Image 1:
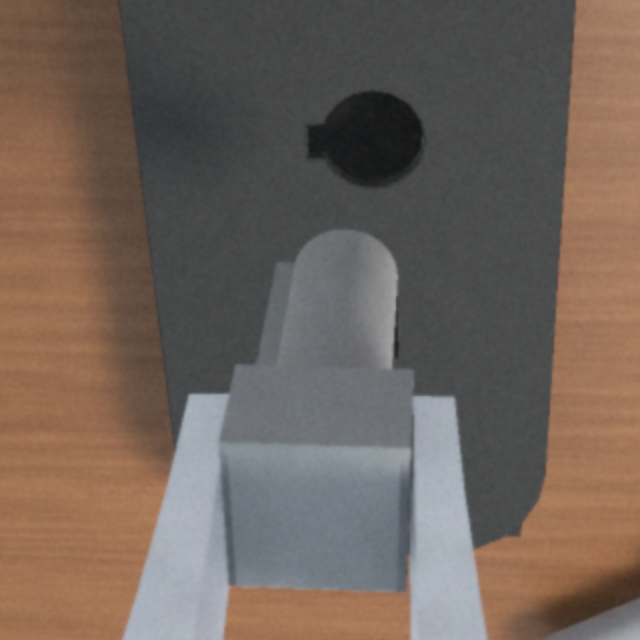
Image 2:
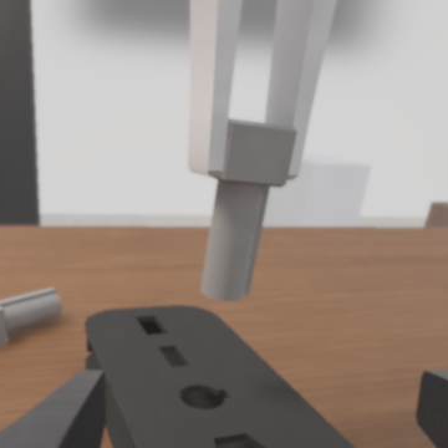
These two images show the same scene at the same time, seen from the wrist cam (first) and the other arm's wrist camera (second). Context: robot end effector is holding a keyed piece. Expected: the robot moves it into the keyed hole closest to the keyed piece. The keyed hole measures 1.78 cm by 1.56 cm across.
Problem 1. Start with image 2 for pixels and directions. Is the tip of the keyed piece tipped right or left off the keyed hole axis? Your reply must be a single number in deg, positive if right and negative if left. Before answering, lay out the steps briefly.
Tip at [221, 293]
50 mm back along its center line: [249, 127]
If it were straight, that would be at [241, 126]
The difference has a component of 8.1 px right
At about 3.58 px/mm, that's 8.1 / 3.58 = 2.3 mm
Its back end leans asin(2.3 / 50) = 3° that way, so its tip points left
So: -3
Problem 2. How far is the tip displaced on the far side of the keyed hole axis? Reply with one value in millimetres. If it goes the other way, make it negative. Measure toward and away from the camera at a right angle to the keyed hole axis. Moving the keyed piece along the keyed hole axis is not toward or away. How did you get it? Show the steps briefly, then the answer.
Image 2: tip at [221, 293], keyed hole at [202, 396]
Image 1: tip at [345, 275], keyed hole at [372, 141]
Let g be the gap along the axis, d the offset away from image 2's camera, and s the offset to the right in image 2
s ≈ 2.4 mm
In image 2 it looks 33.5 mm out along the axis: 0.85 g + 0.53 d = 33.5
In image 1 it looks 17.3 mm out along the axis: 0.41 g + 0.82 d - 0.4 s = 17.3
Solving: g = 37.1 mm, d = 3.7 mm
So: 3.7
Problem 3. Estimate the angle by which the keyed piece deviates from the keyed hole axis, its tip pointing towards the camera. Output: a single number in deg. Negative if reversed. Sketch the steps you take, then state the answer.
If it were straight, the keyed piece would be seen about 70° from end-on
It's seen about 71° from end-on
Its back end leans 71 - 70 = 1° away from the camera, so its tip points towards the camera
So: 1
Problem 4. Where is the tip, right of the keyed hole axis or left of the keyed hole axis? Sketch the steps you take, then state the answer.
Tip at [221, 293], keyed hole at [202, 396]
Gap along the axis ≈ 37.3 mm
Pushed straight in, it lands at [209, 391]
Its miss has a component of 6.9 px right
Scale that way ≈ 2.85 px/mm
Offset = 6.9 / 2.85 = 2.4 mm
So: right
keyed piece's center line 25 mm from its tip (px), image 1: [332, 381]
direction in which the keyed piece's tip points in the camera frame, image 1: [0.06, -0.59, 0.81]
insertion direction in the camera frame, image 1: [0.01, -0.59, 0.81]
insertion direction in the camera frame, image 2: [-0.07, 0.91, 0.42]
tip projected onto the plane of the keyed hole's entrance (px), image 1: [348, 154]
